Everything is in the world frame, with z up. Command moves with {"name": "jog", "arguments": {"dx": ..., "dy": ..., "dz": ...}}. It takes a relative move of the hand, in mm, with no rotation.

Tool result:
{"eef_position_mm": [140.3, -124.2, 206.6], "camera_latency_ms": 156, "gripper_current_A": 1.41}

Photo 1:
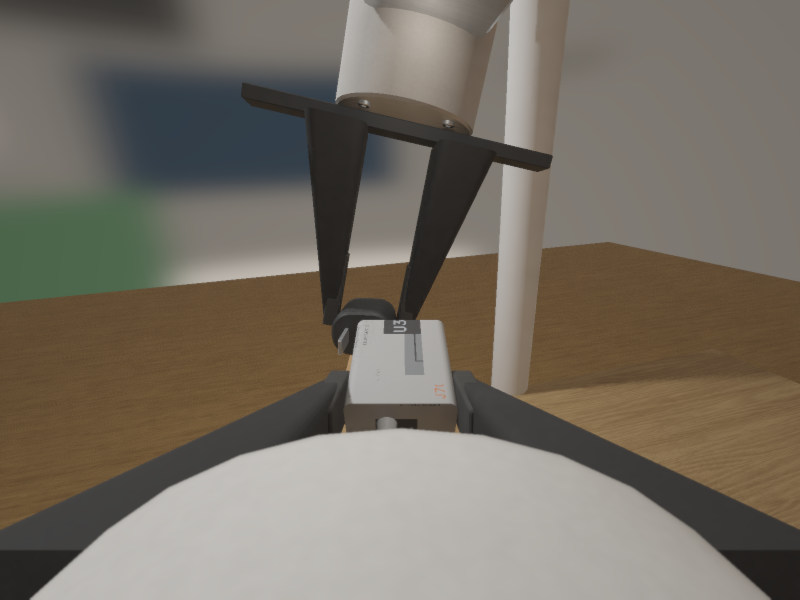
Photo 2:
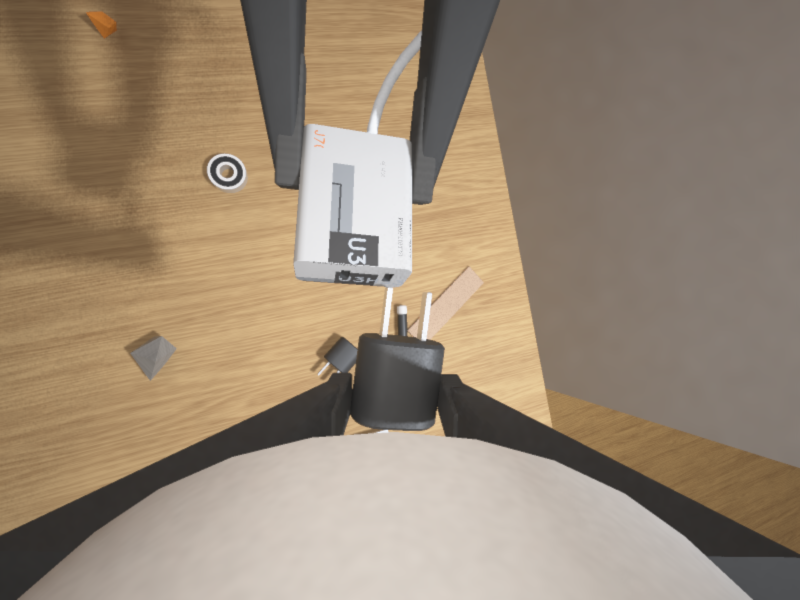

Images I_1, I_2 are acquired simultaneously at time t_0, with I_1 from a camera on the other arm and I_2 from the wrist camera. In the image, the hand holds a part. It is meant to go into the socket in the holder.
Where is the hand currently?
[140.3, -124.2, 206.6]
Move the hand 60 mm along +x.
{"name": "jog", "arguments": {"dx": 60.0, "dy": 0.0, "dz": 0.0}}
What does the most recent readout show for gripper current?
1.41 A
